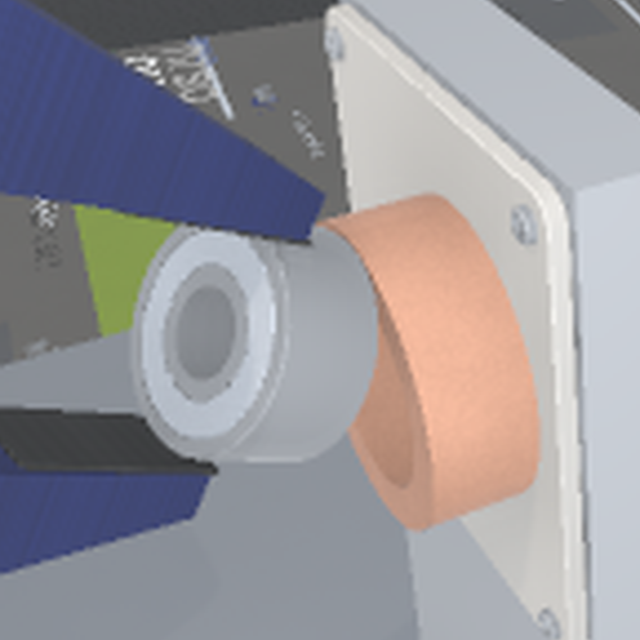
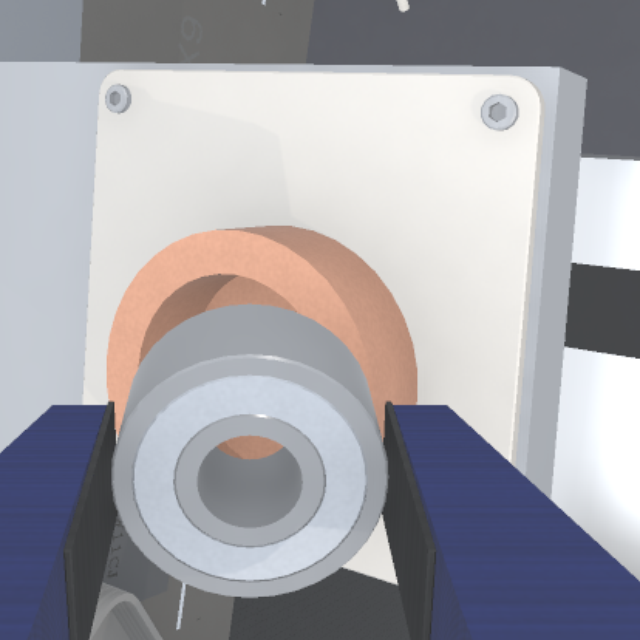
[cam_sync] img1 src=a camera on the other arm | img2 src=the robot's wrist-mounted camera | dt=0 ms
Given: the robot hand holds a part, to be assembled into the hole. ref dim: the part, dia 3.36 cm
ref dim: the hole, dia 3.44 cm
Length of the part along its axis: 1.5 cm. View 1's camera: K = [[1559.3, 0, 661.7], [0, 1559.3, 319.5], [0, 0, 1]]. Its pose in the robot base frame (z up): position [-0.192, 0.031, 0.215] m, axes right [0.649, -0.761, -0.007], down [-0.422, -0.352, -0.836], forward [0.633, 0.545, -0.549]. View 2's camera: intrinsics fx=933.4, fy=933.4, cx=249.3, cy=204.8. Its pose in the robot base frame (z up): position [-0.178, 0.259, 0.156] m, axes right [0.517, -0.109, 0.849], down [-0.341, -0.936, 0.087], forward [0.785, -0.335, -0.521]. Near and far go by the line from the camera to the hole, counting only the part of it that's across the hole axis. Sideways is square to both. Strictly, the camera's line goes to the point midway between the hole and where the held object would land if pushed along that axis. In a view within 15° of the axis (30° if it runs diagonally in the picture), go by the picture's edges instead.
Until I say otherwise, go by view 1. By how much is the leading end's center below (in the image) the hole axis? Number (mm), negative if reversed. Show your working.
Leading end at (295, 343), hole at (367, 377)
Gap along the axis ≈ 9.7 mm
Pushed straight in, it lands at (360, 323)
Its miss has a component of 53.8 px toward the top of the picture
Scale that way ≈ 6.87 px/mm
Offset = 53.8 / 6.87 = 7.8 mm
=> -7.8
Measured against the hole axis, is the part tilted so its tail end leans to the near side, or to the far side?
near side
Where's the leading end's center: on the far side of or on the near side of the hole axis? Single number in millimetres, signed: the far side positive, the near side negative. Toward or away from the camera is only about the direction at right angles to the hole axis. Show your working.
View 1: leading end at (295, 343), hole at (367, 377)
View 2: leading end at (249, 418), hole at (228, 387)
Let g be the gap along the axis, d the offset away from view 1's camera, and s the offset downward in view 1
s ≈ -7.8 mm
In view 1 it looks 7.9 mm out along the axis: 0.97 g + 0.24 d = 7.9
In view 2 it looks 4.8 mm across the axis (down is positive): -0.99 d + 0.15 s = 4.8
Solving: g = 9.6 mm, d = -6.0 mm
=> -6.0
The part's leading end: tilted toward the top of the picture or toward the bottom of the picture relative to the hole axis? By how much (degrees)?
18° down
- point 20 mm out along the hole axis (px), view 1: (234, 420)
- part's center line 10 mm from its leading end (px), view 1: (238, 336)
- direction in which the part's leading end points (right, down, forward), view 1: [0.60, 0.10, 0.80]
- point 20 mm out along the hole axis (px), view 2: (146, 415)
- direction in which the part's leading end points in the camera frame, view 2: [0.00, -0.28, 0.96]
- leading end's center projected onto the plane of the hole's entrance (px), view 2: (284, 404)
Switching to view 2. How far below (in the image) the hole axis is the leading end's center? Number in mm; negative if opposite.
5.1
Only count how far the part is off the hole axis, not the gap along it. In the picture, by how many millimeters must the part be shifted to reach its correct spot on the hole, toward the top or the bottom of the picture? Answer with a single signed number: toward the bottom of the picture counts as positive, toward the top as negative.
-5.1 mm
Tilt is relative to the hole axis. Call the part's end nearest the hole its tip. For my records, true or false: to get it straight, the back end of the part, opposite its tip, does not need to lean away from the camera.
False
